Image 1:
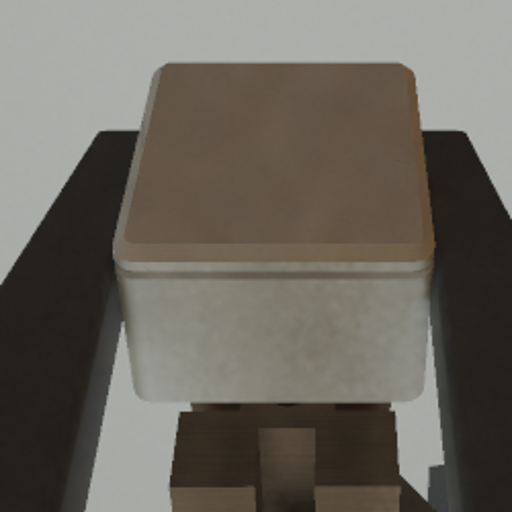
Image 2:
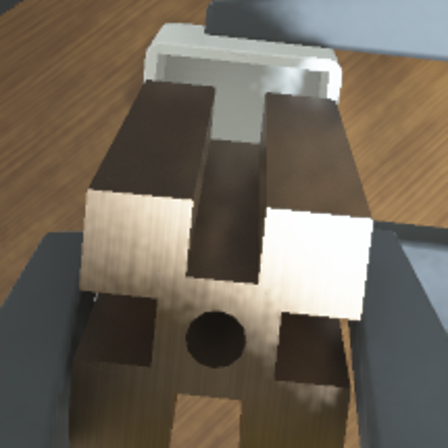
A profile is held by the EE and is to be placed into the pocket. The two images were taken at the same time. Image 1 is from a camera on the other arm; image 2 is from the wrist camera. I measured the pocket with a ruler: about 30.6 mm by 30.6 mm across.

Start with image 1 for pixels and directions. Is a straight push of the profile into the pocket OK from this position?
Yes. It's lined up and straight, so guide it straight in.
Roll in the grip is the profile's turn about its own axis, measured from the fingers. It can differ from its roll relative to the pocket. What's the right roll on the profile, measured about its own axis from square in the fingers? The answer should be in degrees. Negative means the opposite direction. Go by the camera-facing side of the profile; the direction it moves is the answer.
7
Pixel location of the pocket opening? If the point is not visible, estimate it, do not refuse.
x=283, y=287
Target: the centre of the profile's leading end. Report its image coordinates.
x=288, y=386
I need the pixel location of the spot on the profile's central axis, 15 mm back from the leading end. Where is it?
x=290, y=451
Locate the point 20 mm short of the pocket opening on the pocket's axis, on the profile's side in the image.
x=286, y=385
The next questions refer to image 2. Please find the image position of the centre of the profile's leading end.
x=231, y=181
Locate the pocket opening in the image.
x=234, y=146
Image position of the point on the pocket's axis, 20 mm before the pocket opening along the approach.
x=231, y=179
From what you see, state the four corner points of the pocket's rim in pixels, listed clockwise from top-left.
x=157, y=53, x=330, y=71, x=310, y=238, x=142, y=219
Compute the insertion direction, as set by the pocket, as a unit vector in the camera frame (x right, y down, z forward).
[0.02, -0.15, 0.99]
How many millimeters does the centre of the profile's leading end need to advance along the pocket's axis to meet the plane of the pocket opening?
20.2 mm
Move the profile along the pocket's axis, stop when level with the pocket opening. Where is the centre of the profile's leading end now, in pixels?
x=234, y=148
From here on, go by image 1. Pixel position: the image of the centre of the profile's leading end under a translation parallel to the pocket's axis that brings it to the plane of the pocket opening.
x=285, y=287
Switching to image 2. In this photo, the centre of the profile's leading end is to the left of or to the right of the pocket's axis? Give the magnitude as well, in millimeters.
0.0 mm
